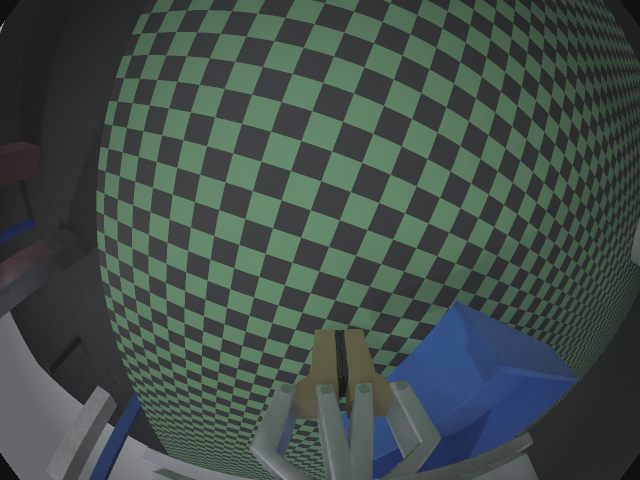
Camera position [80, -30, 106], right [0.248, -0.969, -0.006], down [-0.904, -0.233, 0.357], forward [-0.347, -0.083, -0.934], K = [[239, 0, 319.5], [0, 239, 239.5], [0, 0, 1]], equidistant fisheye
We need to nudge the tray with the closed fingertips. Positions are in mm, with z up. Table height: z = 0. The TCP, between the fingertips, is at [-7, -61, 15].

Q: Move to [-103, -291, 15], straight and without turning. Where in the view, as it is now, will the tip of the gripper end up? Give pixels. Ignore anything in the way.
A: [500, 408]

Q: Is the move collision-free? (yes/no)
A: no
